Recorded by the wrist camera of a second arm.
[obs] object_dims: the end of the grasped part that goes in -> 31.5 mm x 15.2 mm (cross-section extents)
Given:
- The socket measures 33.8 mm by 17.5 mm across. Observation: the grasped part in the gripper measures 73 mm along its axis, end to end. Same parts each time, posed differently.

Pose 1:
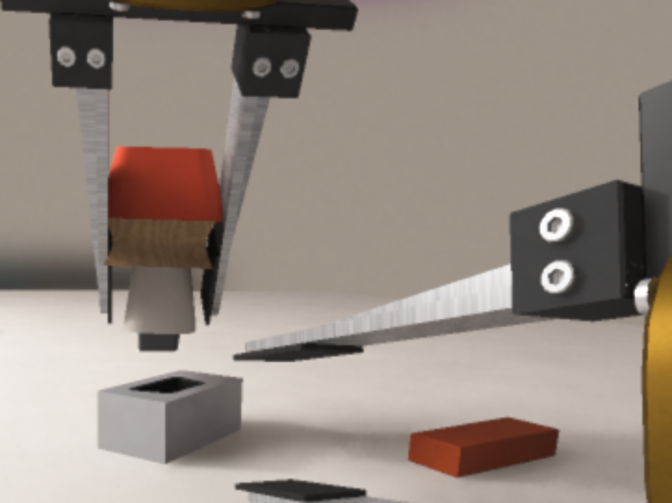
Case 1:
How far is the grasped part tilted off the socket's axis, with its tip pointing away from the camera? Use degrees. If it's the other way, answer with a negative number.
3
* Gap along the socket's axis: 15.5 mm

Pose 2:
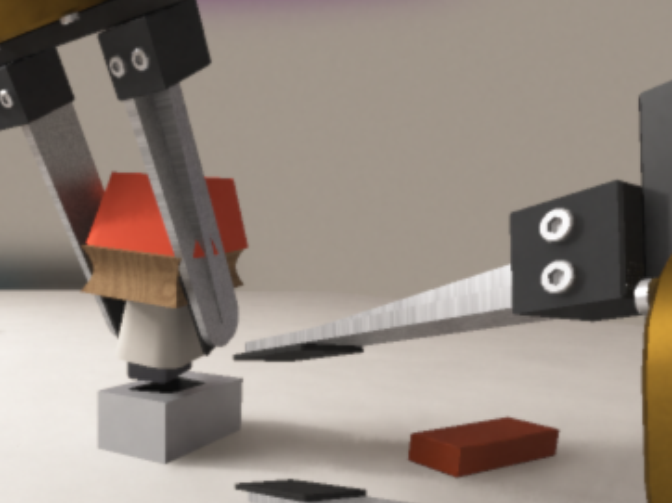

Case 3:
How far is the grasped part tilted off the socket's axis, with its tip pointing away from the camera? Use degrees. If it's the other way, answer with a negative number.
8
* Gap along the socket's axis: 6.2 mm

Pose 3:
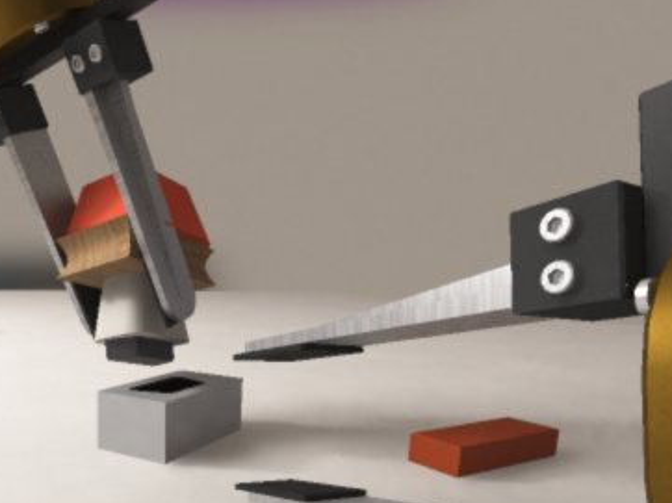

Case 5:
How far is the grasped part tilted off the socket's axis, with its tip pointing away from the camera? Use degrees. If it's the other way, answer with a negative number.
-18
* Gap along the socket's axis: 8.5 mm

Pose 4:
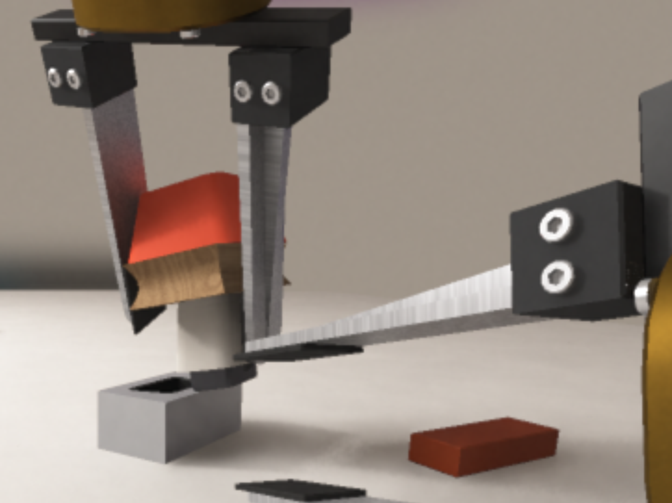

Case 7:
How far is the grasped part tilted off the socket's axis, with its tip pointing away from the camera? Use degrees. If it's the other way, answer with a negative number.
-5
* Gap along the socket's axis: 3.7 mm

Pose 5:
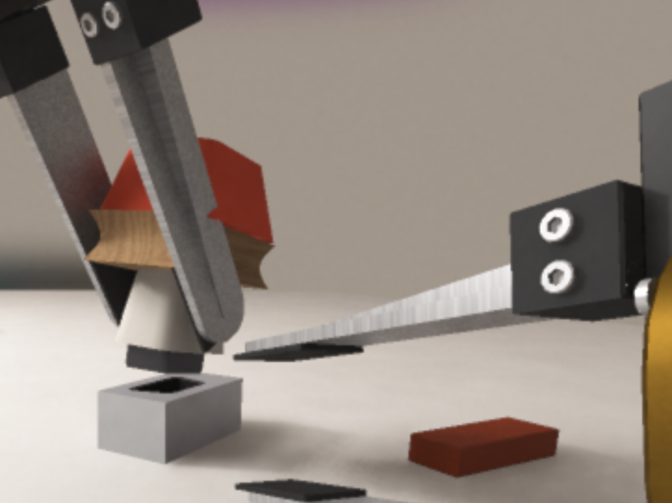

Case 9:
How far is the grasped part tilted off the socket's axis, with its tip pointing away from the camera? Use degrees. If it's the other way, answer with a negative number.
-5
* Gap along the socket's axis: 11.4 mm

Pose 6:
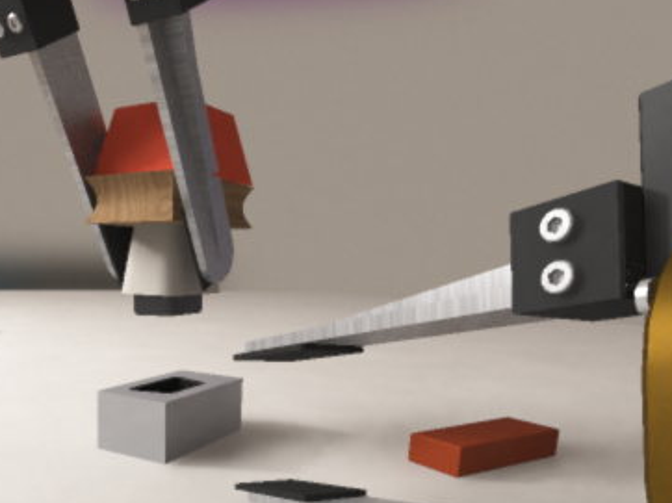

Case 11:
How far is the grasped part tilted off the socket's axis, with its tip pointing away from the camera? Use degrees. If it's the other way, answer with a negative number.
0
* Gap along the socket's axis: 28.7 mm

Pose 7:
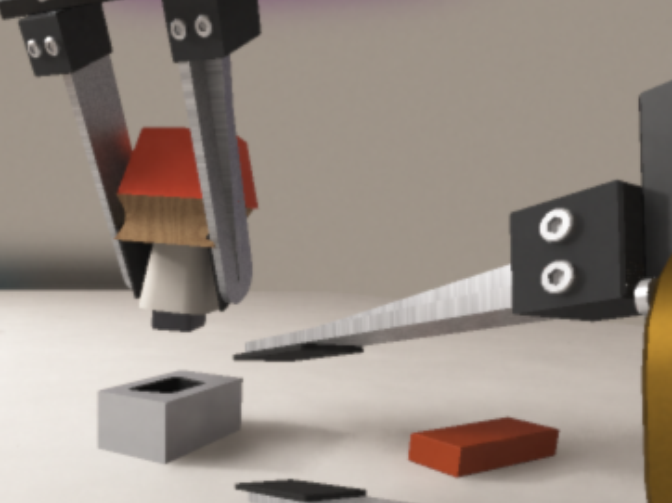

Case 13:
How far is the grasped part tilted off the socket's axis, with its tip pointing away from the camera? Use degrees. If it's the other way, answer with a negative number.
2
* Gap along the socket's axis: 22.5 mm

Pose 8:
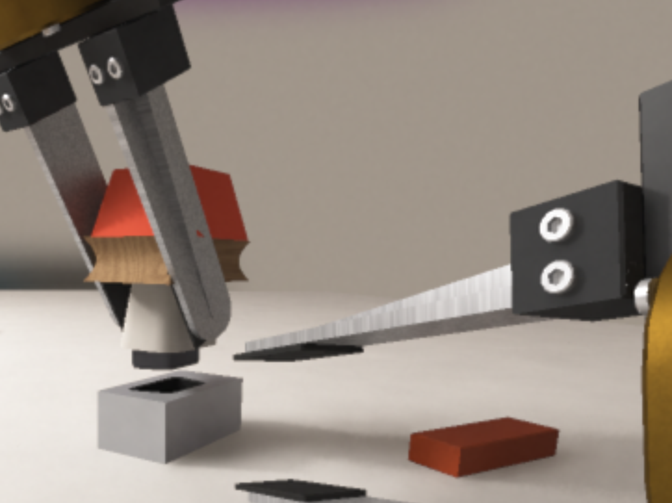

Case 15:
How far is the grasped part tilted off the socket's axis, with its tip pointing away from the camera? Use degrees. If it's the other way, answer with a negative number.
0
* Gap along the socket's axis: 8.2 mm
